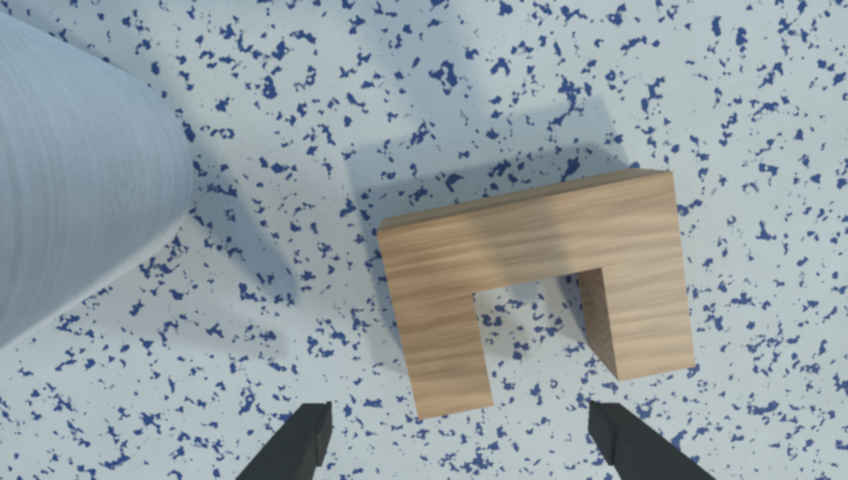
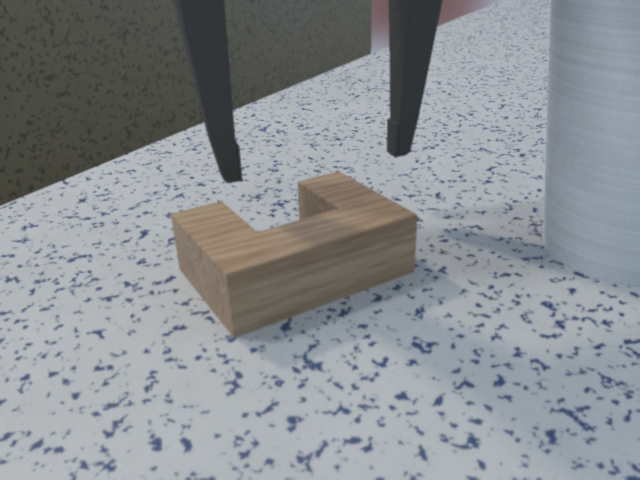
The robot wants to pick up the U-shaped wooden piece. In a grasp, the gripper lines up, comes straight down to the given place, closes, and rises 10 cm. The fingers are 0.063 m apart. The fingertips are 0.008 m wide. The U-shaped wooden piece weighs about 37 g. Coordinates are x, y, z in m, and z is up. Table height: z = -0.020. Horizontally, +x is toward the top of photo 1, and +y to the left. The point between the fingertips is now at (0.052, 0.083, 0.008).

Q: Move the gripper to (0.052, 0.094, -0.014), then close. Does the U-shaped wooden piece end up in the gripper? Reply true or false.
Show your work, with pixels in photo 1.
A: Open fingertips: (310, 374) and (528, 373)
Their height above the table: 0.006 m
Way in: clear.
The fingers overlap it by 0.017 m from their tips.
Width at the pads: 0.019 m
Once gripped, the pads press on it head-on.
Weight: about 37 g
Center of mass: (527, 275), 0.037 m horizontally from the middle of where it's gripped
The pads can hold that.
Answer: true

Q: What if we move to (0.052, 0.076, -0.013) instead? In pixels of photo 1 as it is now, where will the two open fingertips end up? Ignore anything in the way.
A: (369, 377) and (588, 376)

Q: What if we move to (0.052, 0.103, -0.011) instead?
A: (274, 379) and (495, 379)

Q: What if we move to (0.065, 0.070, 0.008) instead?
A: (384, 366) and (644, 365)

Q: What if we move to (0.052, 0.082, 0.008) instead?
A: (336, 416) and (591, 415)

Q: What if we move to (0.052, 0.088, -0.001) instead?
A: (321, 398) and (560, 397)
